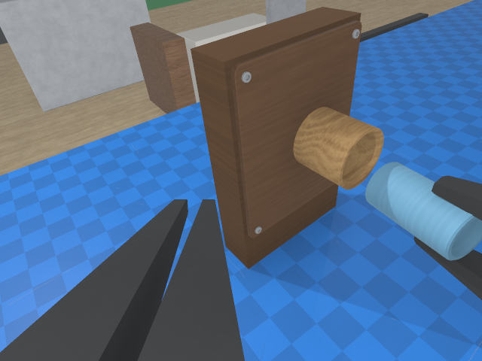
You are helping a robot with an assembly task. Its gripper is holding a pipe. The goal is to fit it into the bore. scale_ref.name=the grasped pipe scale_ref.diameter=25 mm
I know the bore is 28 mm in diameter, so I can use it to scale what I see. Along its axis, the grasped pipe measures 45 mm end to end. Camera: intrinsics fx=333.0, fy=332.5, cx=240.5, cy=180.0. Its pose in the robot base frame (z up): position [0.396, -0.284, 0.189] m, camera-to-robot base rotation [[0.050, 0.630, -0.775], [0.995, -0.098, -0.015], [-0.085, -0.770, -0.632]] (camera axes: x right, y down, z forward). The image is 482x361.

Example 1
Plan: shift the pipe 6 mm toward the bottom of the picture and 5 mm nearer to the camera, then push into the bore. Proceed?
No. That move goes the wrong way. Swing the pipe's back end 4 degrees toward the top of the picture and 13 degrees further from the camera, pivoting on its leading end. Move the pipe 6 mm toward the top of the picture and 5 mm nearer to the camera. Then push it straight in.
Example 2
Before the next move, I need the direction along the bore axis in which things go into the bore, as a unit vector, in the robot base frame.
[-0.82, -0.58, 0.00]
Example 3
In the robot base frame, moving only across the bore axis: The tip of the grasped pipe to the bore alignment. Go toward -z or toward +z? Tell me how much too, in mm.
+z, 8 mm
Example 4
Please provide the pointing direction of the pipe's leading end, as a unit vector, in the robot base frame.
[-0.92, -0.39, -0.10]
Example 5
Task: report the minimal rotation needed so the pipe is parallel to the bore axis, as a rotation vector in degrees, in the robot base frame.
[-3, 5, 12]
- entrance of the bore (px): (362, 159)
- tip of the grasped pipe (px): (384, 184)
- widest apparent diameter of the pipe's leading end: 50 px
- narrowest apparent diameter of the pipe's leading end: 28 px
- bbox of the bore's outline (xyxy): [344, 134, 379, 183]
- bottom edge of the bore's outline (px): (348, 183)
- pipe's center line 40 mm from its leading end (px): (457, 229)
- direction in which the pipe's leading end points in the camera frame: [-0.42, -0.47, 0.78]
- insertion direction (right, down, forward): [-0.61, -0.46, 0.64]
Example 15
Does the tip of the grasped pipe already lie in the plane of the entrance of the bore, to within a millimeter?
no
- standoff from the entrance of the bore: 15 mm
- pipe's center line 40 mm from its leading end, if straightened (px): (467, 227)
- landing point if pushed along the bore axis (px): (360, 171)
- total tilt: 14 degrees
